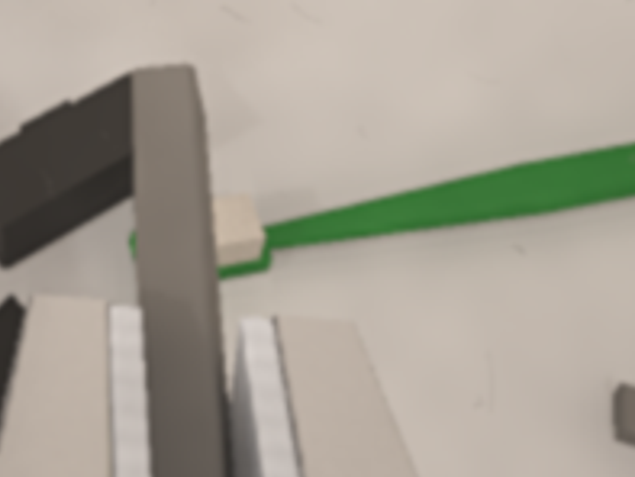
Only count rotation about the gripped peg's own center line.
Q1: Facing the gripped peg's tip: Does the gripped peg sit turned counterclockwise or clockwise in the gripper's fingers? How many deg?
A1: 14 degrees clockwise
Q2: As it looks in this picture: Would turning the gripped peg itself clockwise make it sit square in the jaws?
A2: Yes
